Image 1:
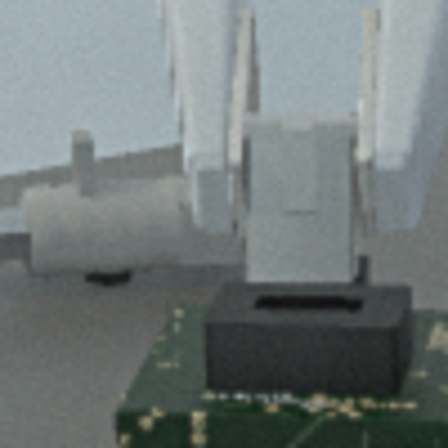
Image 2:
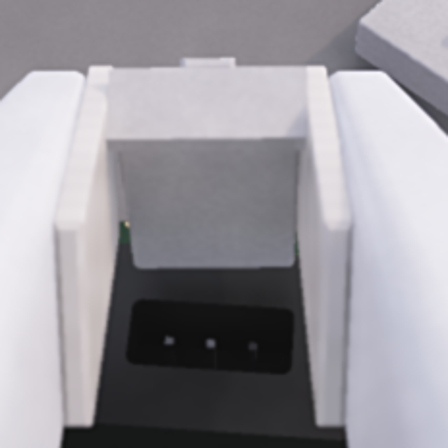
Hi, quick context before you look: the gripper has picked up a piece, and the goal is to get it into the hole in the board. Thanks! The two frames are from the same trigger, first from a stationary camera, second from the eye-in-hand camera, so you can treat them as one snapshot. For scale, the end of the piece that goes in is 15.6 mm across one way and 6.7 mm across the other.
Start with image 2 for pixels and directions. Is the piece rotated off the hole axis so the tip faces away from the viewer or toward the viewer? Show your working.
Tip at (214, 238)
20 mm back along its center line: (208, 128)
If it were straight, that would be at (211, 115)
The difference has a component of 13.2 px toward the viewer
At about 9.12 px/mm, that's 13.2 / 9.12 = 1.4 mm
Its tail end leans asin(1.4 / 20) = 4° that way, so its tip points away from the viewer
Answer: away

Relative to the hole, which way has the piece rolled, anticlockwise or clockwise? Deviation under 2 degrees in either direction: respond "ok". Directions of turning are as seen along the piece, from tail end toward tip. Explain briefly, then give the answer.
Across its tip, its midline runs from (135, 239) to (293, 237)
Matched to the hole, that would run from (135, 233) to (293, 243)
So it's rolled about 5° anticlockwise
Answer: anticlockwise

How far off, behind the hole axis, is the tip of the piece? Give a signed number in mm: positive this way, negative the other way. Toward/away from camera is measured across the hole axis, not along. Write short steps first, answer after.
Image 2: tip at (214, 238), hole at (210, 336)
Image 1: tip at (302, 278), hole at (309, 303)
Let g be the gap along the axis, d the offset away from image 2's camera, and s the offset to the right in image 2
s ≈ 0.6 mm
In image 2 it looks 9.5 mm out along the axis: 0.48 g + 0.88 d = 9.5
In image 1 it looks 3.7 mm out along the axis: 0.95 g - 0.31 d + 0.02 s = 3.7
Solving: g = 6.3 mm, d = 7.4 mm
Answer: 7.4

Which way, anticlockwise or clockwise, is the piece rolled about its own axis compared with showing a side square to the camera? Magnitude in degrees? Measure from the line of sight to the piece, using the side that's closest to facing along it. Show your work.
Across its tip, its midline runs from (135, 239) to (293, 237)
Square to the camera, that would run from (135, 242) to (293, 234)
So it's rolled about 3° clockwise
Answer: clockwise, 3 degrees

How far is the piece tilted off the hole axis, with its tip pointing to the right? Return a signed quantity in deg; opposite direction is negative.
1

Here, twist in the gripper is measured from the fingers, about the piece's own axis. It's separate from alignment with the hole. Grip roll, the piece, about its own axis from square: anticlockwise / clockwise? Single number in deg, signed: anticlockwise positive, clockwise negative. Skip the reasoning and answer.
0
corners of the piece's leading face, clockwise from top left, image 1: (251, 272), (356, 274), (353, 284), (248, 283)
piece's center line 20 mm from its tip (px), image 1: (301, 145)
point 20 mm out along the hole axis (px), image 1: (306, 174)
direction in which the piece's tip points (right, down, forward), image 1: [0.01, 1.00, 0.09]
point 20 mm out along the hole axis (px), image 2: (207, 225)
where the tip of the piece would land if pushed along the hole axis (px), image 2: (214, 271)
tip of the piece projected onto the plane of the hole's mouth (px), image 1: (303, 319)

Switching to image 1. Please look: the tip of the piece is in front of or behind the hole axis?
in front

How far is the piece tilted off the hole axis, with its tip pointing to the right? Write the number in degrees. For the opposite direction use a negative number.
-1
